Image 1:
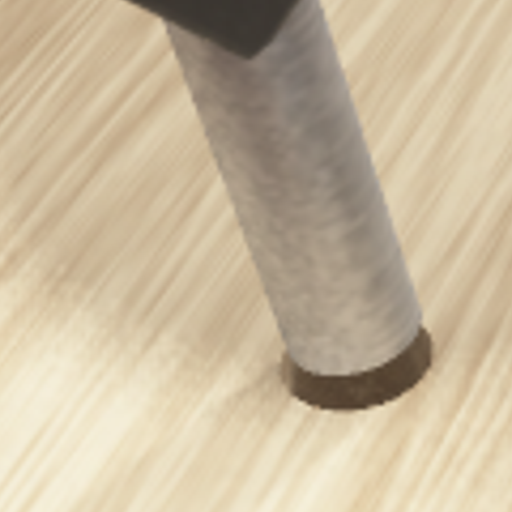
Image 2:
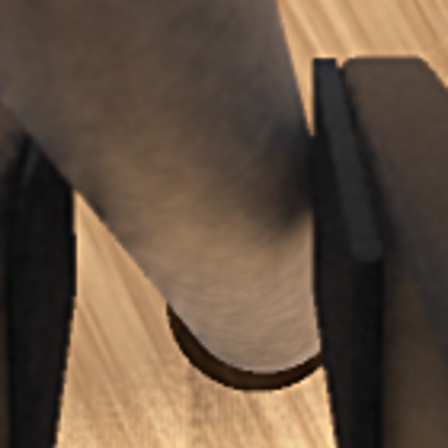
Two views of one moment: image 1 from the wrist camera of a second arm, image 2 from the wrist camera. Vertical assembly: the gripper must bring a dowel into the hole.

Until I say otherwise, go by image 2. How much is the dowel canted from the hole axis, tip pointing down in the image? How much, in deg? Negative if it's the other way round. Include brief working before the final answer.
Tip at (263, 287)
50 mm back along its center line: (165, 91)
If it were straight, that would be at (261, 14)
The difference has a component of 73.5 px down in the image
At about 24.47 px/mm, that's 73.5 / 24.47 = 3.0 mm
Its upper end leans asin(3.0 / 50) = 3° that way, so its tip points up in the image
Final answer: -3

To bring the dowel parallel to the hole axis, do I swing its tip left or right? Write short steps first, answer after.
Tip at (263, 287)
50 mm back along its center line: (165, 91)
If it were straight, that would be at (261, 14)
The difference has a component of 97.5 px left
At about 25.57 px/mm, that's 97.5 / 25.57 = 3.8 mm
Its upper end leans asin(3.8 / 50) = 4° that way, so its tip points right
Final answer: left
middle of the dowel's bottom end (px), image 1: (354, 328)
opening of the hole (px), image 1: (356, 358)
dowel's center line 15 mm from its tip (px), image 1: (298, 169)
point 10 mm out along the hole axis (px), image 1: (334, 257)
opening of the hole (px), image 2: (257, 299)
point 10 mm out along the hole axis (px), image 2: (256, 263)
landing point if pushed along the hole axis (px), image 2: (263, 298)
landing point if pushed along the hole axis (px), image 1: (361, 360)
